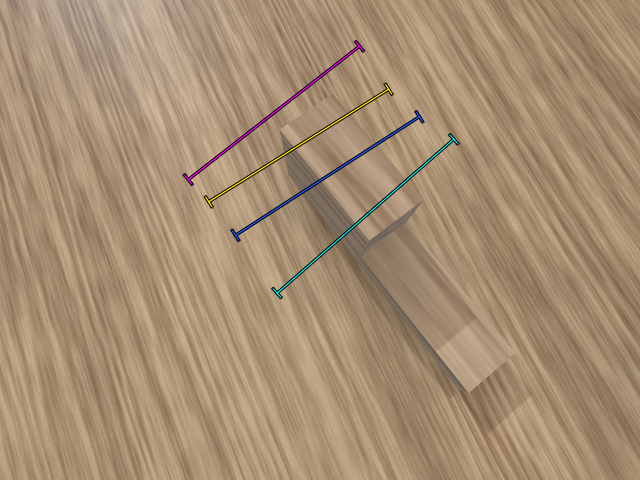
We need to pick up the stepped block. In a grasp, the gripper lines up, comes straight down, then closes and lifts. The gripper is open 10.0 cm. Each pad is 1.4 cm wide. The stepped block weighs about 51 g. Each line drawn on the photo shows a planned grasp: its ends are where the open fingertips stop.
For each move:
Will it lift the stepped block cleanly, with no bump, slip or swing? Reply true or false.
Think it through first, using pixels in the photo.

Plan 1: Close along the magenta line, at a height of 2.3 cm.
Open fingertips: [188, 179] and [359, 46]
Way in: clear.
Between the pads: nothing. They close 1.1 cm to the side of it.
Answer: false
